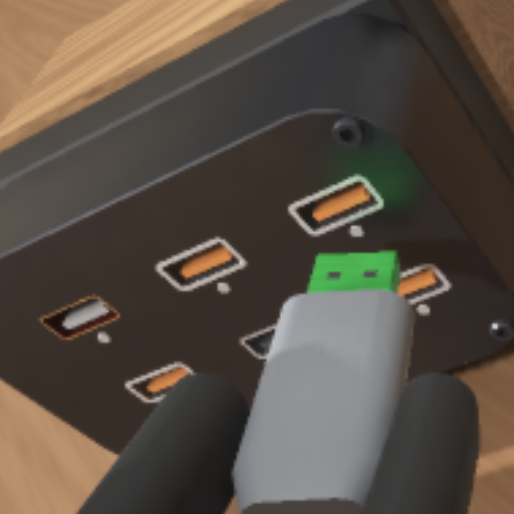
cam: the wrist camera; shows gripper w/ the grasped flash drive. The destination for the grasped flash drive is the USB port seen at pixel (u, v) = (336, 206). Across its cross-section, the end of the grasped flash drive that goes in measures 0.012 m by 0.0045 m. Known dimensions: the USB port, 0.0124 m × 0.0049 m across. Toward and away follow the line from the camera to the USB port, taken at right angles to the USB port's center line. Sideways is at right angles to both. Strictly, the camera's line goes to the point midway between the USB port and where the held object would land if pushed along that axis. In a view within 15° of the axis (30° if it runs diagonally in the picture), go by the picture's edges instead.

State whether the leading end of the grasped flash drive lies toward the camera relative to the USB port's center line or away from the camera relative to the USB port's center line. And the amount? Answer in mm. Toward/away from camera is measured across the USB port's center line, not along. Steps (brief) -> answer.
Leading end at [359, 264], USB port at [336, 206]
Gap along the axis ≈ 6.3 mm
Pushed straight in, it lands at [365, 237]
Its miss has a component of 23.0 px away from the camera
Scale that way ≈ 4.93 px/mm
Offset = 23.0 / 4.93 = 4.7 mm
Answer: Away, 4.7 mm
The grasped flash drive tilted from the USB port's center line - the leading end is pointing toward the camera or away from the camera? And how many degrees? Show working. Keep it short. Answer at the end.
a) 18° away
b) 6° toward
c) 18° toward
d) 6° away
If it were straight, the grasped flash drive would be seen about 43° from end-on
It's seen about 37° from end-on
Its back end leans 43 - 37 = 6° toward the camera, so its leading end points away from the camera
Answer: d
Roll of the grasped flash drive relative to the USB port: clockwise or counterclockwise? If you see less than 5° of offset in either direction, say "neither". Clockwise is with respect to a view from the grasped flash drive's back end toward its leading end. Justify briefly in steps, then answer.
Across its leading end, its midline runs from [320, 266] to [399, 262]
Matched to the USB port, that would run from [327, 279] to [392, 249]
So it's rolled about 25° clockwise
Answer: Clockwise
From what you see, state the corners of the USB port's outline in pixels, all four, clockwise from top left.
[293, 209], [360, 179], [379, 203], [313, 231]
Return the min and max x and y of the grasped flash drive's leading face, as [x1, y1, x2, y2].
[317, 250, 401, 277]
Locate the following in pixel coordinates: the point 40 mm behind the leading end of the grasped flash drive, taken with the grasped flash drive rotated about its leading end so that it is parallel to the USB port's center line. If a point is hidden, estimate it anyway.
[313, 480]
